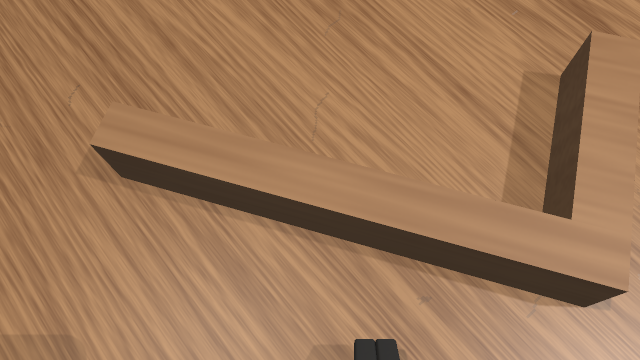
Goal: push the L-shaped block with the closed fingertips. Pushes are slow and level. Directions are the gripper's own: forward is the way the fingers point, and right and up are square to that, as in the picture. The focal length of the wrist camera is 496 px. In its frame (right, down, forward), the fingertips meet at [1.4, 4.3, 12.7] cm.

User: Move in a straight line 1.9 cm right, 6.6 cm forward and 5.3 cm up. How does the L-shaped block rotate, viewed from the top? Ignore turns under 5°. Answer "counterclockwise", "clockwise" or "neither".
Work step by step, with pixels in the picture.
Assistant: The push goes from [374, 348] to [423, 72].
In the picture, it goes mostly up.
The center of mass is at [420, 183]. Projected to the push's height, it's at [422, 179].
The push's line passes left of the center of mass.
Pushing up, left of the center of mass, turns it clockwise.
Answer: clockwise

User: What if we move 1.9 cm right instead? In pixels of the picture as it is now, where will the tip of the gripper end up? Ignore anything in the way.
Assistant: [448, 348]
